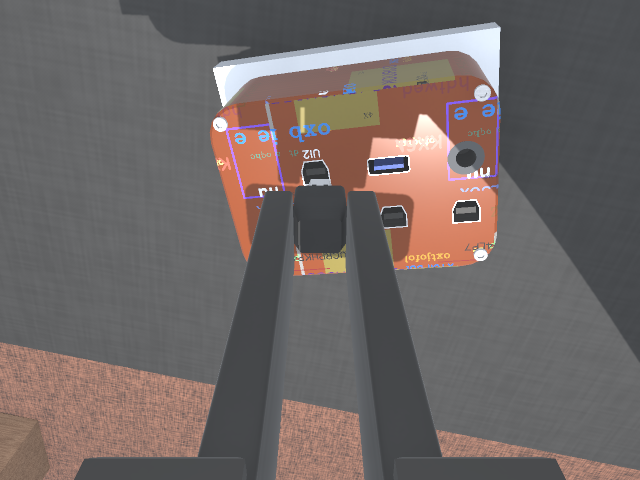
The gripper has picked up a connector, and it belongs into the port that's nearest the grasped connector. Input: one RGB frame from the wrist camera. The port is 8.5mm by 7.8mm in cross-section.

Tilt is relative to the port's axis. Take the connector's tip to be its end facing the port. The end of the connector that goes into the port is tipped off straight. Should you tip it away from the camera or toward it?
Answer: toward

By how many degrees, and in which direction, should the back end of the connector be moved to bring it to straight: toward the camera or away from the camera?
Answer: 6.1°, away from the camera

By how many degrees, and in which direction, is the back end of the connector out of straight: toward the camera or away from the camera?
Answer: 6.1°, toward the camera

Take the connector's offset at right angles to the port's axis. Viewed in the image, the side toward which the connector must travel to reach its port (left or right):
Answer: Left

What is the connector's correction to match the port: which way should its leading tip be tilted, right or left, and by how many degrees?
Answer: Right, 5.6 degrees

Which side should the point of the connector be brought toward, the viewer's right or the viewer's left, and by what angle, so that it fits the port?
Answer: The viewer's right, 5.6°

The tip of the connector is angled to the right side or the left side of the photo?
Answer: It is angled to the left side.

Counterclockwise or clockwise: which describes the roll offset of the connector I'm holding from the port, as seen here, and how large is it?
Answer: Clockwise, 8.8°.

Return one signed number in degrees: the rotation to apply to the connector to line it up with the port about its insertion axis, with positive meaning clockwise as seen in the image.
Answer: -8.8

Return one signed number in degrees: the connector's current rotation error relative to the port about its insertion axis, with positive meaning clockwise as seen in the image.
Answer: 8.8
